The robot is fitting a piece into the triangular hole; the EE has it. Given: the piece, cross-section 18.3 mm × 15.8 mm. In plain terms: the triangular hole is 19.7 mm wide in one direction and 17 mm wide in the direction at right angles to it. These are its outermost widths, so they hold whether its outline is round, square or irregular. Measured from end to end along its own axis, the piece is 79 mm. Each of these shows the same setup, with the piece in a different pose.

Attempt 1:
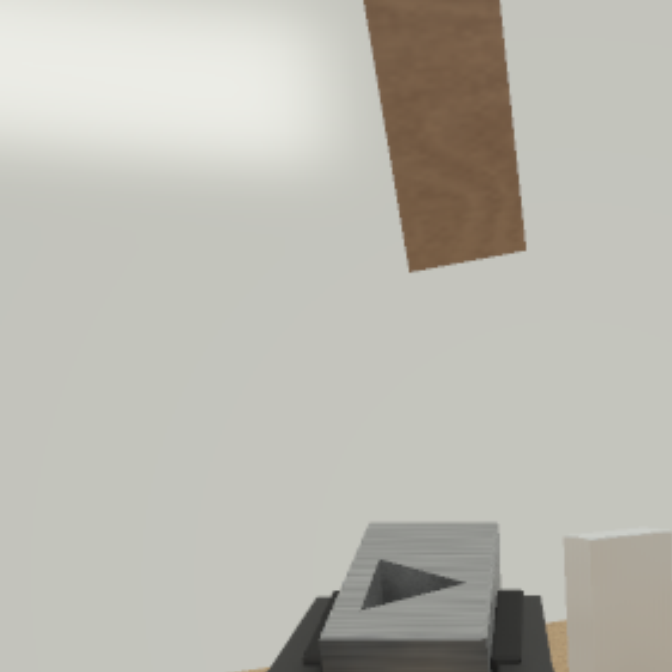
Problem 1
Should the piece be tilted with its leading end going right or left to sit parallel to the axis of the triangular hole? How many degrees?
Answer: Left, 6°
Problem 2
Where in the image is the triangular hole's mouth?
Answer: (402, 583)

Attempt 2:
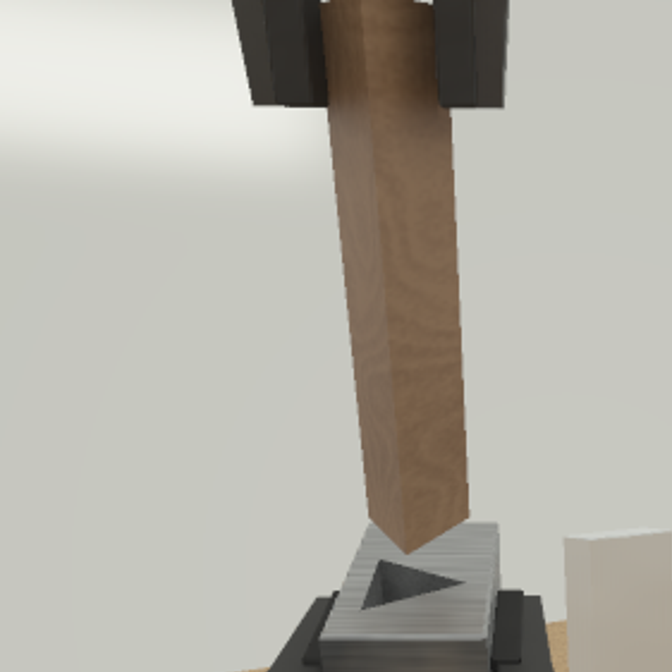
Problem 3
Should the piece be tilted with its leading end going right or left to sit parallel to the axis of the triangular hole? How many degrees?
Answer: 0°
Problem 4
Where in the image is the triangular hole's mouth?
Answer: (402, 583)

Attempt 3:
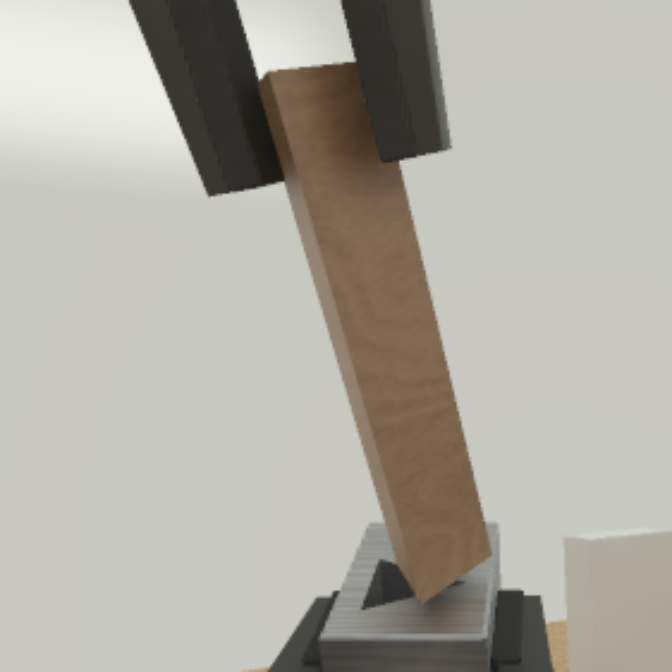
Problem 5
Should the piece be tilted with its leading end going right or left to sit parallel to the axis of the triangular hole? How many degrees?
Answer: Left, 10°
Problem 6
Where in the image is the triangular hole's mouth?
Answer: (402, 583)

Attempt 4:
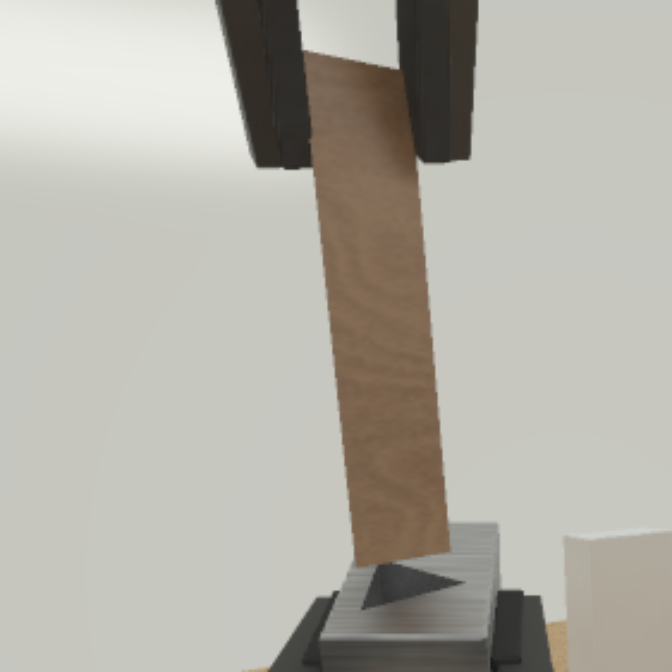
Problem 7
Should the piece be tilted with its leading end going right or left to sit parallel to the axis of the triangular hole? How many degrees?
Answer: 0°
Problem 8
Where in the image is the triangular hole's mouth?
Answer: (402, 583)

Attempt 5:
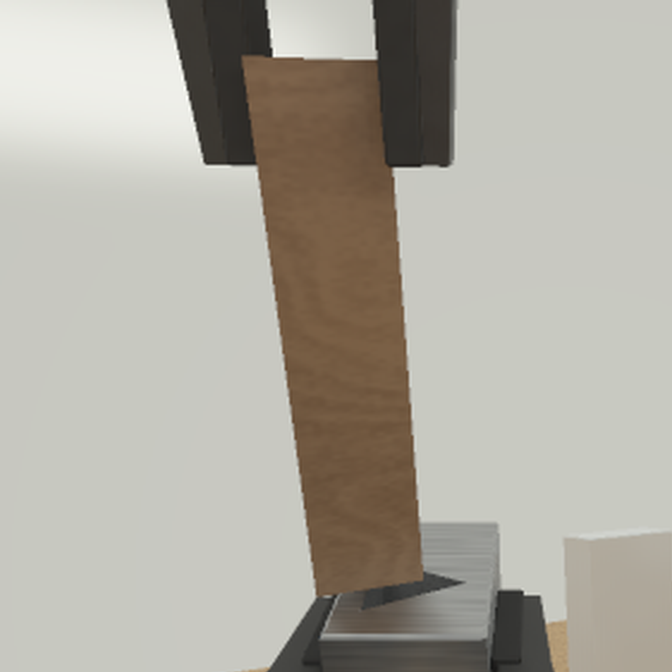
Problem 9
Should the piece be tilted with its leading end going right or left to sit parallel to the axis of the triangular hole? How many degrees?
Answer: 0°
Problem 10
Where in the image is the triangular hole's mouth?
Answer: (402, 583)

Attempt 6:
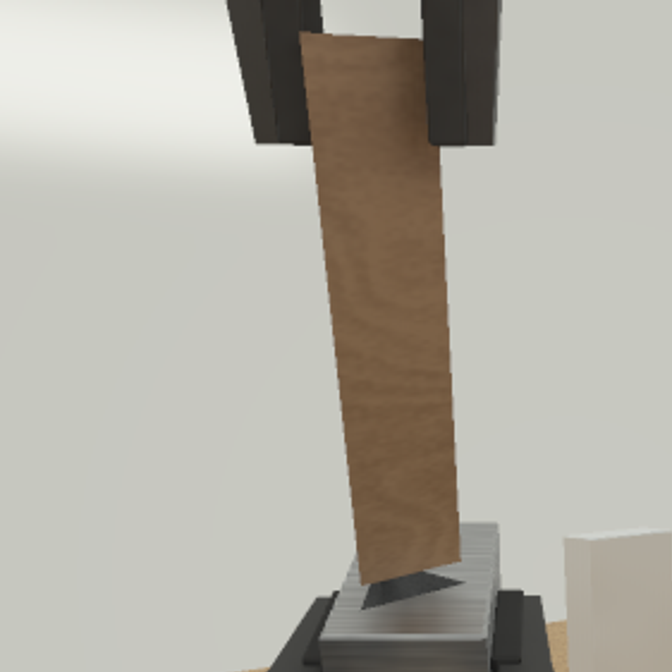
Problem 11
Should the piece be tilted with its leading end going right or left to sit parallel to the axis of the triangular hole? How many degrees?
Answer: 0°
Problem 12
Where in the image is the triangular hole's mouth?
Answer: (402, 583)

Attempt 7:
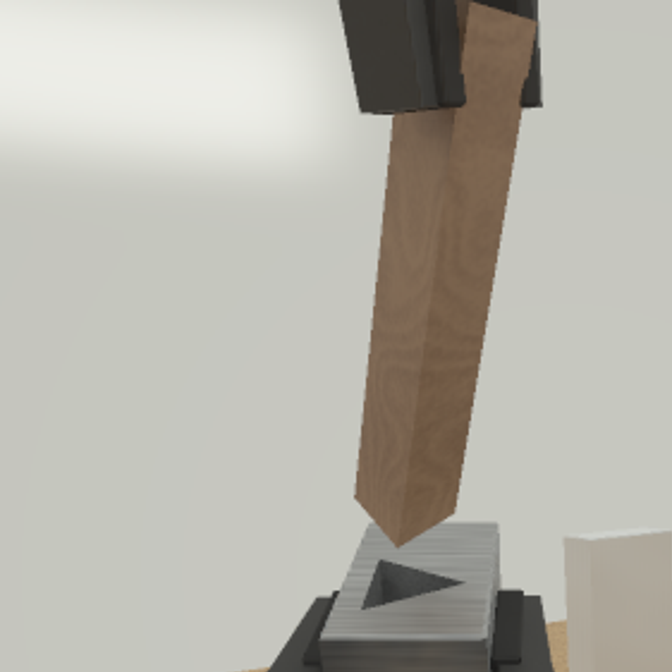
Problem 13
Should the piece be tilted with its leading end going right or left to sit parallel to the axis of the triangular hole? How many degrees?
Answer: Right, 11°
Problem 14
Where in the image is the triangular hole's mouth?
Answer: (402, 583)

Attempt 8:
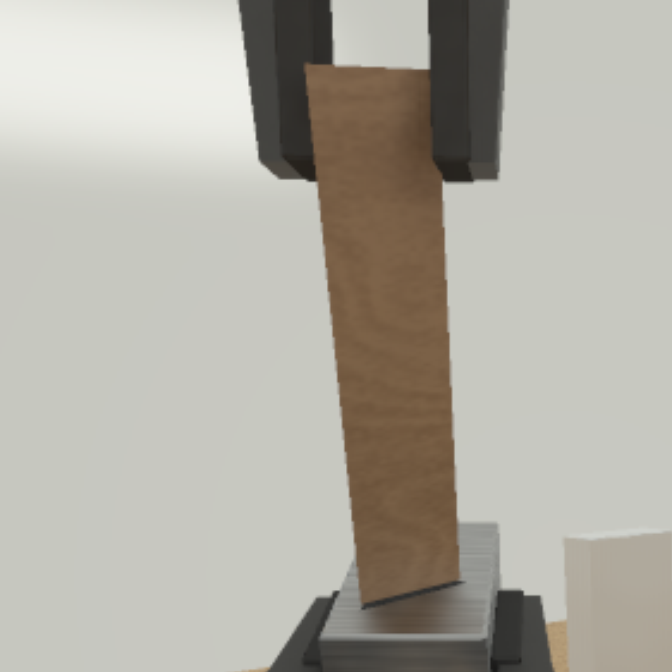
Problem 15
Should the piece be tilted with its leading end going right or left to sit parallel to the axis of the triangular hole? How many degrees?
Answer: 0°
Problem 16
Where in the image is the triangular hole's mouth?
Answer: (402, 583)
